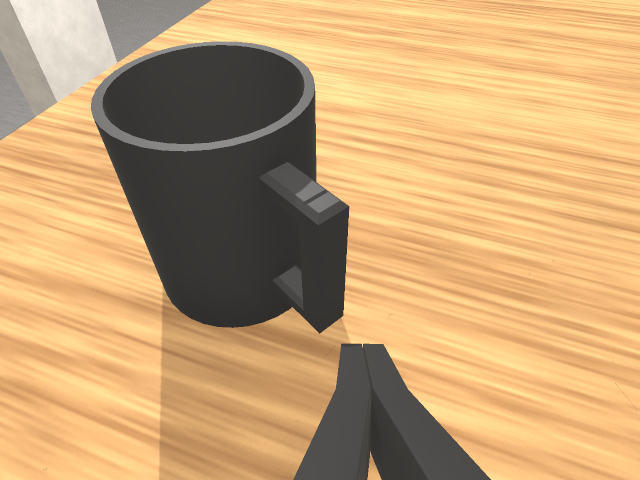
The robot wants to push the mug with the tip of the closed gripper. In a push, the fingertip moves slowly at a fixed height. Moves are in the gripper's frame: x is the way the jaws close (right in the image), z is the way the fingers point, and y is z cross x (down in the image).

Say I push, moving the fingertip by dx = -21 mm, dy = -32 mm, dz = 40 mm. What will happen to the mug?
It slides, and turns counterclockwise by about 10° (seen from above).

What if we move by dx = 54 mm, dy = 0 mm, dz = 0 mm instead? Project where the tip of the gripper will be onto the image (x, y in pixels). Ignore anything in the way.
[557, 372]

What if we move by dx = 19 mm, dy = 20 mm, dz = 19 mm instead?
[416, 406]

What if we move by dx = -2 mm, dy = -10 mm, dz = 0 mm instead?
[354, 334]

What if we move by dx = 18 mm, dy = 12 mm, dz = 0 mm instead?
[427, 413]

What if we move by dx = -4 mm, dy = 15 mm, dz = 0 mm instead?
[345, 422]

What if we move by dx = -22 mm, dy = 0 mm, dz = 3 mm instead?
[283, 365]
